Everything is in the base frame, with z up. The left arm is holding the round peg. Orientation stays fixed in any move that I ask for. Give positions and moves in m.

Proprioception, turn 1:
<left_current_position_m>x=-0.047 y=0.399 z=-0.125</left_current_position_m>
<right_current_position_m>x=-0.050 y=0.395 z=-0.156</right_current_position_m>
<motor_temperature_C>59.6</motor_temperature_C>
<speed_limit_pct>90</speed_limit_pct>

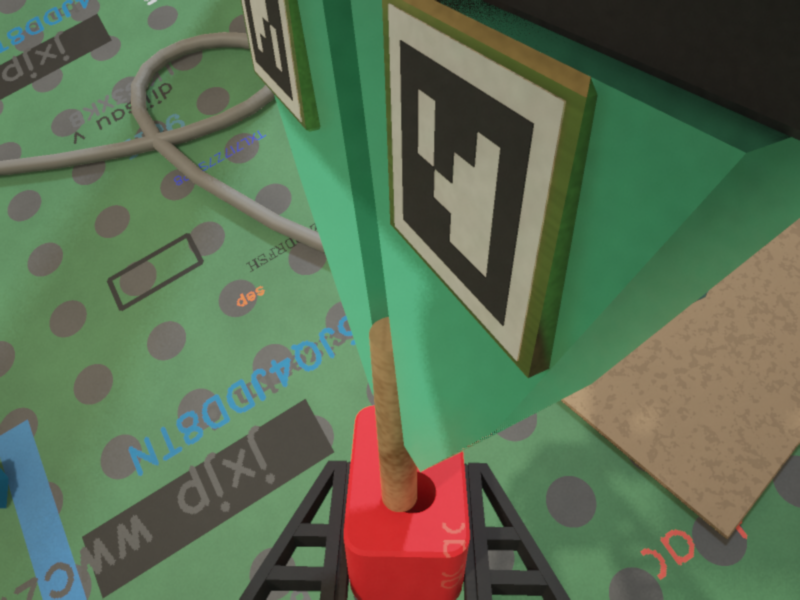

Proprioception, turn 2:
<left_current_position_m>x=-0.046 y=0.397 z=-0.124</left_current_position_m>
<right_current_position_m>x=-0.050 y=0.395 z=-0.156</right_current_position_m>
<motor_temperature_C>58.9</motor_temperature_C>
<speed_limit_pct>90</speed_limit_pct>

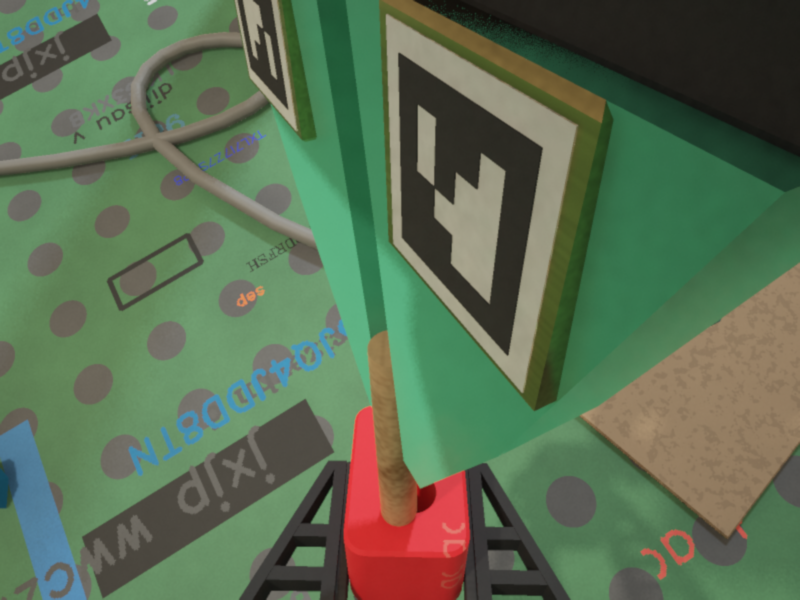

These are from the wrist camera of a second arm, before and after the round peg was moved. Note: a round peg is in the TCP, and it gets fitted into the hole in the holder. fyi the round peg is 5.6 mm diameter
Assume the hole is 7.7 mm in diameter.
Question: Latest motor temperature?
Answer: 58.9 C
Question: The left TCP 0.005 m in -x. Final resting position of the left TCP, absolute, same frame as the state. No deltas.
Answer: x=-0.051 y=0.397 z=-0.124
